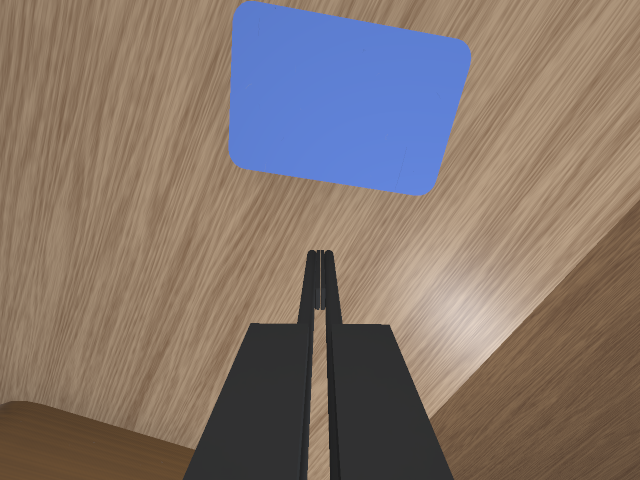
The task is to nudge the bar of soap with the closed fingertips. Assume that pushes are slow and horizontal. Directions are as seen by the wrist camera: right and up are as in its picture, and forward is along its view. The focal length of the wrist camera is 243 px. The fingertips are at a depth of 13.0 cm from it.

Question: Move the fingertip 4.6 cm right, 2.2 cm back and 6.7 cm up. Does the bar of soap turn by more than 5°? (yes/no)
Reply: yes

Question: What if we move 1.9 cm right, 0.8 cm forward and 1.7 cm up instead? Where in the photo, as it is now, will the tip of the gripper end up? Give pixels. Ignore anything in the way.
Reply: (353, 226)

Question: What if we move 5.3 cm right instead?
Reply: (420, 257)

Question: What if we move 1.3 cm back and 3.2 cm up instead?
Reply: (320, 193)

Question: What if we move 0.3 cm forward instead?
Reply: (320, 257)
